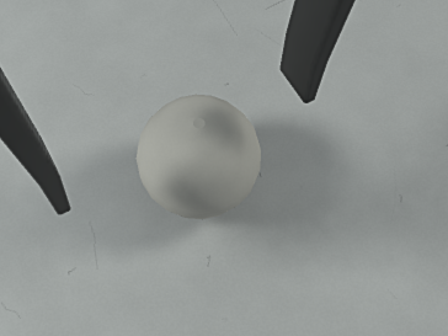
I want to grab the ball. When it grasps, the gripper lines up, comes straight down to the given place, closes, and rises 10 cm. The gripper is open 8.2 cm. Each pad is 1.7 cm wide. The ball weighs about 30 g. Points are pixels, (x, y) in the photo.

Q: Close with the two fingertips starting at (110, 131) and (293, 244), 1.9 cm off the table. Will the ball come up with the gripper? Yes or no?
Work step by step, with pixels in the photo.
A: Way in: clear.
The fingers overlap it by 2.7 cm from their tips.
Width at the pads: 4.5 cm
Once gripped, the pads press on it about 10° from head-on.
Weight: about 30 g
Center of mass: (198, 156), 0.8 cm horizontally from the middle of where it's gripped
The pads can hold that.
Answer: Yes
